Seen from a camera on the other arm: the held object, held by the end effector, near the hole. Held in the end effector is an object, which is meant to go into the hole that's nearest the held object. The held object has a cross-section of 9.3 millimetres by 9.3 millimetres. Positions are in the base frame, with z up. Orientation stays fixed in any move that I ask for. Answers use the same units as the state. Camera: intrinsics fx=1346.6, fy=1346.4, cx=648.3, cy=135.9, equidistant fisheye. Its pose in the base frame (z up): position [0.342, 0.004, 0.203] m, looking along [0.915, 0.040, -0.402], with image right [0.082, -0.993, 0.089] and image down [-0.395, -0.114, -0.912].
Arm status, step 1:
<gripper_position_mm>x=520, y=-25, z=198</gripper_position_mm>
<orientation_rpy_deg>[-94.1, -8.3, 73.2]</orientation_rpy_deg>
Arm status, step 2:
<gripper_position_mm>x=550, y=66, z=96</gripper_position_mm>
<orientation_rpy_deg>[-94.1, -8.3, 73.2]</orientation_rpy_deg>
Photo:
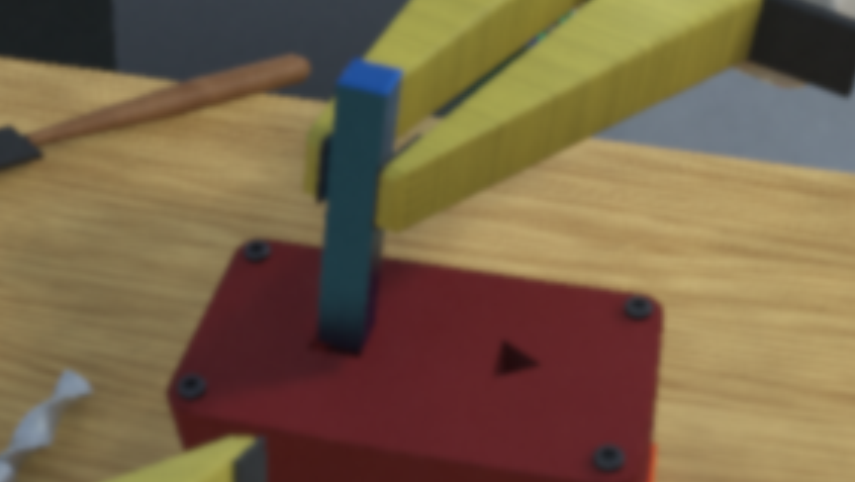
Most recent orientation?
[-94.1, -8.3, 73.2]
